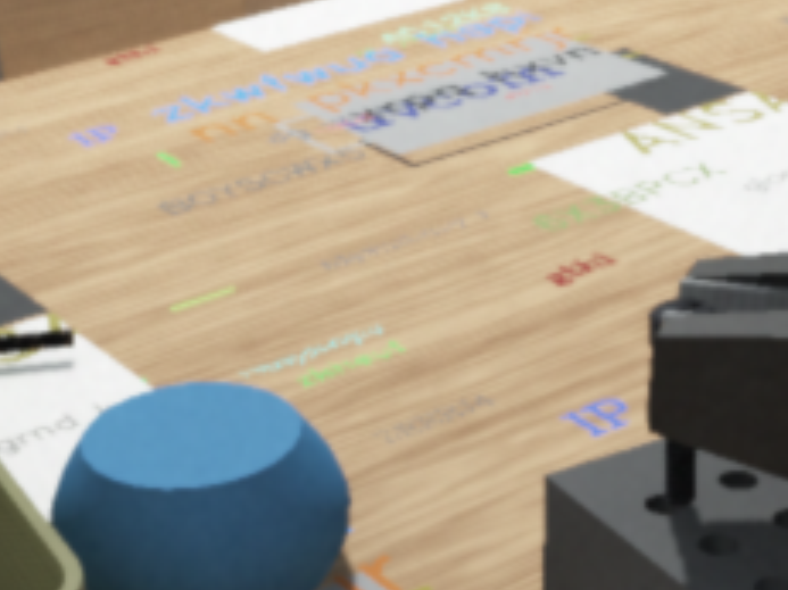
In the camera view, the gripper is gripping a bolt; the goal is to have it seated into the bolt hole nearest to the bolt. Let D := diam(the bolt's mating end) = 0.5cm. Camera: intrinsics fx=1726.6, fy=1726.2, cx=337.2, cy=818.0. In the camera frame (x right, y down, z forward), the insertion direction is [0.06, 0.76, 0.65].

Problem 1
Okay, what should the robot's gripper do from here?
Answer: Tilt the bolt's upper end 3 degrees to the right, pivoting on its leading end. Shift the bolt 2.4 mm to the left. Then push it straight in.
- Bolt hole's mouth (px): (664, 504)
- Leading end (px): (680, 499)
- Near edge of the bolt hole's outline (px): (663, 514)
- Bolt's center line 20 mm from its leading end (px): (681, 379)
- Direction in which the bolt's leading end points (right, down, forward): [0.12, 0.77, 0.63]
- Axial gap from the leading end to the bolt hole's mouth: 1.2 mm
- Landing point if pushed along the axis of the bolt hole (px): (679, 505)
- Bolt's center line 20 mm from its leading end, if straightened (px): (689, 380)
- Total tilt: 3 degrees
